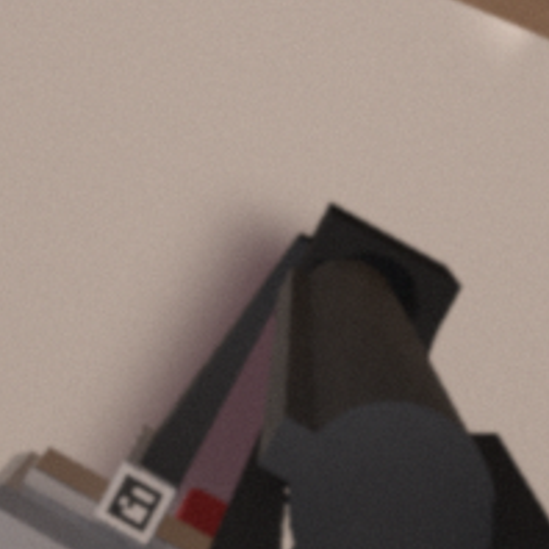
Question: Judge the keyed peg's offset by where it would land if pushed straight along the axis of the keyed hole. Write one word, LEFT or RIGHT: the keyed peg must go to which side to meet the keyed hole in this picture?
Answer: RIGHT
